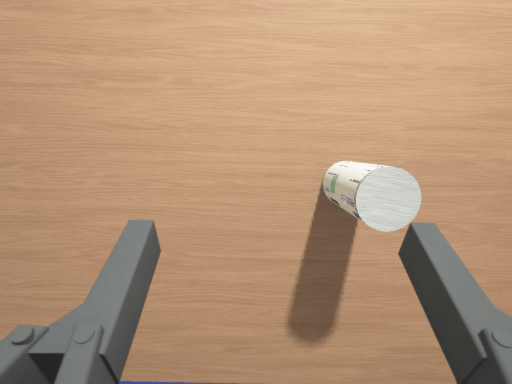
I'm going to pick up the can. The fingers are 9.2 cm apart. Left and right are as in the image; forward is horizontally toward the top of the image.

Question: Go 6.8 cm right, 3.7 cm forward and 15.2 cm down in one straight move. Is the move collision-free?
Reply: Yes.
